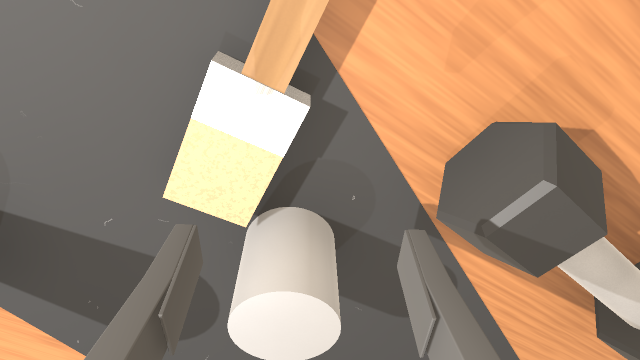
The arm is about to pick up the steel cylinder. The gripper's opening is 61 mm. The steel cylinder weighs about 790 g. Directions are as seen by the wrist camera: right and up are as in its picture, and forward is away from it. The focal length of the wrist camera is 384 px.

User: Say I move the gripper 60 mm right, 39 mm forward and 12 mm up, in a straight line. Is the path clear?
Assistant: No

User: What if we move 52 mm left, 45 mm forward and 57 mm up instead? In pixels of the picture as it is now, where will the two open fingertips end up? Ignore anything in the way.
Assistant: (109, 90) and (256, 95)

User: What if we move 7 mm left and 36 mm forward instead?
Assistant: (211, 228) and (364, 232)

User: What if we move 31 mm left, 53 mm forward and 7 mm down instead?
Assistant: (166, 240) and (305, 243)

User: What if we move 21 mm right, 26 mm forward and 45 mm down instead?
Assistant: (278, 354) and (441, 356)
